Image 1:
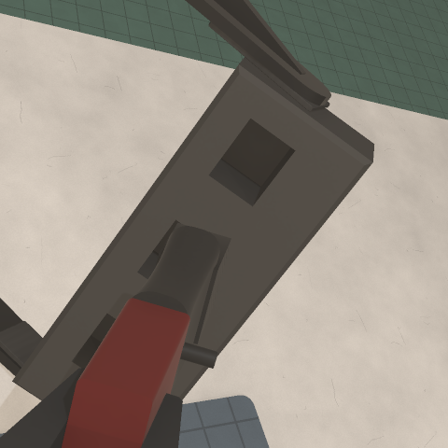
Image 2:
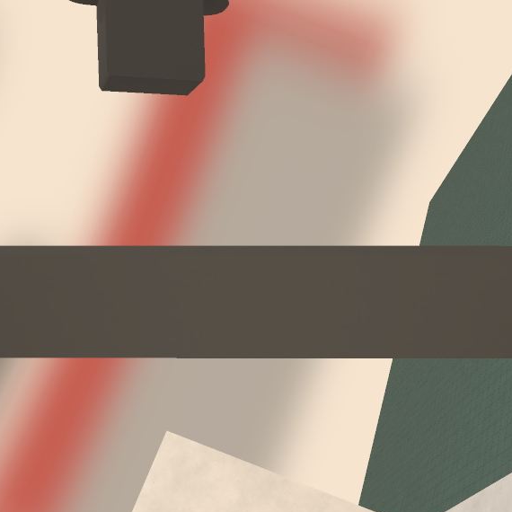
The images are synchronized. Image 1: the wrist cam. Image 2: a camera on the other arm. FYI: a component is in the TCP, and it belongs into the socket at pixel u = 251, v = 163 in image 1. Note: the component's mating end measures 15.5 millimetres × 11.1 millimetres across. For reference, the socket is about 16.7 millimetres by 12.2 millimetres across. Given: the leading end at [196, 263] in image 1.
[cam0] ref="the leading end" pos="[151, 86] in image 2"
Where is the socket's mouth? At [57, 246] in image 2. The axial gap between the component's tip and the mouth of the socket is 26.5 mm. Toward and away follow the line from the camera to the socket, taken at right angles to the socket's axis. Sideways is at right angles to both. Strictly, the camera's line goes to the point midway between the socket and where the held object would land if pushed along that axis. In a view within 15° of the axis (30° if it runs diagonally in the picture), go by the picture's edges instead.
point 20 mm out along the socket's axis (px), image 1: [237, 192]
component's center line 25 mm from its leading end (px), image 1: [169, 318]
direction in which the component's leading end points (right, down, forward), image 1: [0.07, -0.28, 0.96]
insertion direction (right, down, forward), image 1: [0.09, -0.30, 0.95]
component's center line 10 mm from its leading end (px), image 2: [149, 25]
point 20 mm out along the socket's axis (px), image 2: [56, 123]
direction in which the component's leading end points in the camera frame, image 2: [0.03, 1.00, 0.03]
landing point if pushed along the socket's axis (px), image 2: [151, 246]
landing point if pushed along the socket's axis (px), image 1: [219, 217]
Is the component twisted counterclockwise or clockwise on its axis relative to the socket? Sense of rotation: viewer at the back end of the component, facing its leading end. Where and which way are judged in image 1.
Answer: counterclockwise
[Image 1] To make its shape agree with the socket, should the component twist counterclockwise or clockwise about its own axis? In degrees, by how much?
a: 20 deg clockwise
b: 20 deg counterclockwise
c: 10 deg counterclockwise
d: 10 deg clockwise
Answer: a
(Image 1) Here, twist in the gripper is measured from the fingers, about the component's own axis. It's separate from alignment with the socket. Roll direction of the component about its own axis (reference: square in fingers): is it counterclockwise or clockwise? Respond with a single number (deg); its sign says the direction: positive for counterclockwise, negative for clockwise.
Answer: 1
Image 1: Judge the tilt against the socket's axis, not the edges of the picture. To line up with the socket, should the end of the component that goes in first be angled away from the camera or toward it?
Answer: toward
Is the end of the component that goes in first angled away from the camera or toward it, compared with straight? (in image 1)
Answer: away
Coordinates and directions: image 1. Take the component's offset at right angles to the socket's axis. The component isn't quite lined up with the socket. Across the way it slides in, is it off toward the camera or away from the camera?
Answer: away
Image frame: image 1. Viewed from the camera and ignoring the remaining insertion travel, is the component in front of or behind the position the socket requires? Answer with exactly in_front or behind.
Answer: behind
